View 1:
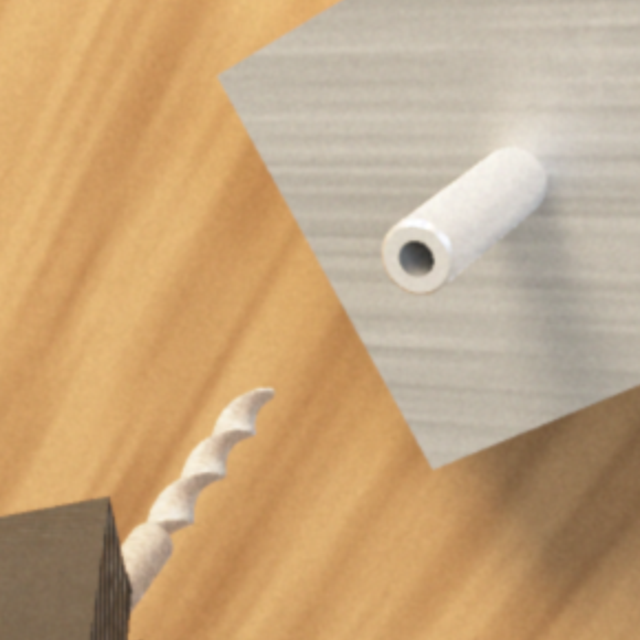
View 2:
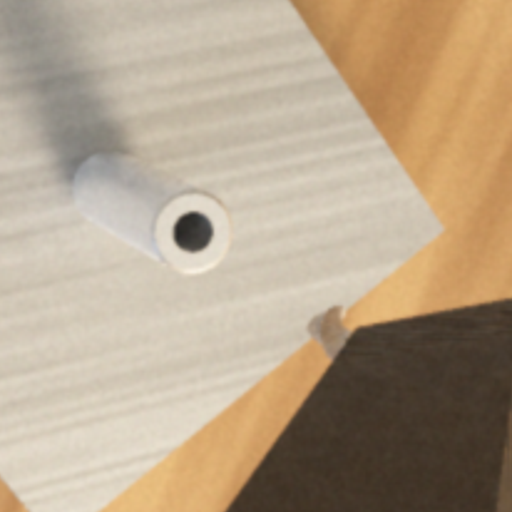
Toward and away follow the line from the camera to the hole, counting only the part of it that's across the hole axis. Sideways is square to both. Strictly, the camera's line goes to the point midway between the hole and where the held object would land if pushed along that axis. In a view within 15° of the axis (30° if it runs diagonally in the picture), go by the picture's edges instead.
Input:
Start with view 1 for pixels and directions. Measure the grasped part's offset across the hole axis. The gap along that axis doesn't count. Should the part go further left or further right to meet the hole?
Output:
left
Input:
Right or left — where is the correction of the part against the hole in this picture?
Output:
Left
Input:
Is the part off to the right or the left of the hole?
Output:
It's off to the right.
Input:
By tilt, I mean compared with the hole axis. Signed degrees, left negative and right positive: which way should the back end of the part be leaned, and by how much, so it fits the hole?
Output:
-10°
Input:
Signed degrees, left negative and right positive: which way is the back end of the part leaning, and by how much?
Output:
+10°
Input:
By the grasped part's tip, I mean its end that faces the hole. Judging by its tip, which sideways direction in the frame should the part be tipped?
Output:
Right
